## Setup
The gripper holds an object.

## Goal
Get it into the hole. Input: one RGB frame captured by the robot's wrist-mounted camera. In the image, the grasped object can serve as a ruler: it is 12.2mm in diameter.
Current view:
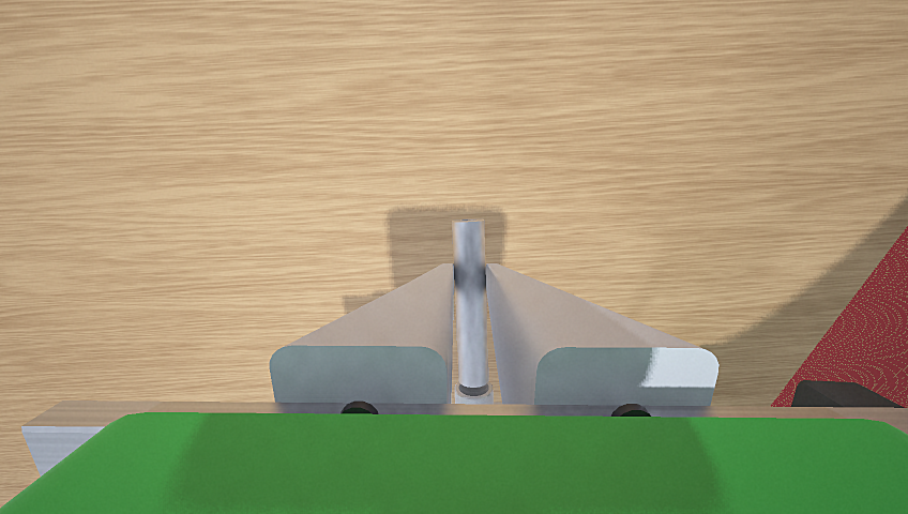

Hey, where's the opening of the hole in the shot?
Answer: (473, 387)

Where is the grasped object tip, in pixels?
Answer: (473, 379)

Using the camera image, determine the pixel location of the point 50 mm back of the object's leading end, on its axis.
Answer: (469, 257)

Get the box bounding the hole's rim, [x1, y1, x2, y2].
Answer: [458, 379, 488, 396]

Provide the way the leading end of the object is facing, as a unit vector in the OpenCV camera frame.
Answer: [0.04, 0.98, 0.17]

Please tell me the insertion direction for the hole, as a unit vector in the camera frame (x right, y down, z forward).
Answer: [0.03, 0.97, 0.23]

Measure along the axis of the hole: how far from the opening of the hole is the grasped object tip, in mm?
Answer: 6.2 mm

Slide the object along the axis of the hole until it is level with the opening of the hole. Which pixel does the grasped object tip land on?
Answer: (474, 393)

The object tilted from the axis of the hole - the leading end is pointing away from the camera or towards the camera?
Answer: Towards

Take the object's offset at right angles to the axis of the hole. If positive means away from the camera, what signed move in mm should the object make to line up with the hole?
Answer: +4.3 mm

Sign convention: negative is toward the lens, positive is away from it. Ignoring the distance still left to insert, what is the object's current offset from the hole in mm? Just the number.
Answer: -4.3

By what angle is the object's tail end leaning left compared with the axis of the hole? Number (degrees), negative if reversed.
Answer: 1
